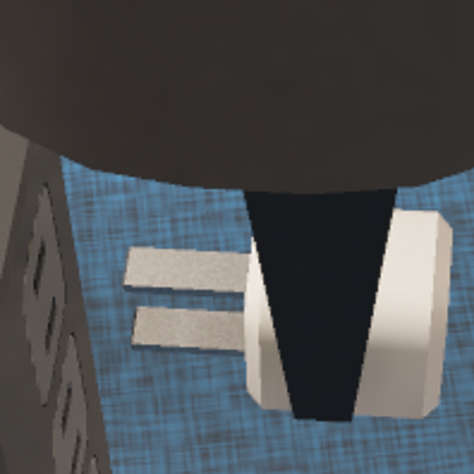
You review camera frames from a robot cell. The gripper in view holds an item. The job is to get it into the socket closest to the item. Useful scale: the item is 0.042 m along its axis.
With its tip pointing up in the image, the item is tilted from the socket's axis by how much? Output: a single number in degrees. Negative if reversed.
0
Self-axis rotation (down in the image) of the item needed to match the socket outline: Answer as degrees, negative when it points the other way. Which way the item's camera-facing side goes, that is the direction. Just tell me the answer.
0
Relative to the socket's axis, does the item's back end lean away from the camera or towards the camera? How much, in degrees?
0 degrees
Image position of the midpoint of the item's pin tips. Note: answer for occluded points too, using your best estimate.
x=128, y=299
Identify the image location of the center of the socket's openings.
x=45, y=297
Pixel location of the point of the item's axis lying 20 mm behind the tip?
x=277, y=308
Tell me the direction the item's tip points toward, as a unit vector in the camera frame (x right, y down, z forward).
[-0.99, -0.07, 0.10]
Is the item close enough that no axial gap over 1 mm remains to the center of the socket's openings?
No
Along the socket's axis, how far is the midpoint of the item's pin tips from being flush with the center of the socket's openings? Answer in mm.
11.4 mm
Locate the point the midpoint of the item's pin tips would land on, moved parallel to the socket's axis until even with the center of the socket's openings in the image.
x=44, y=294
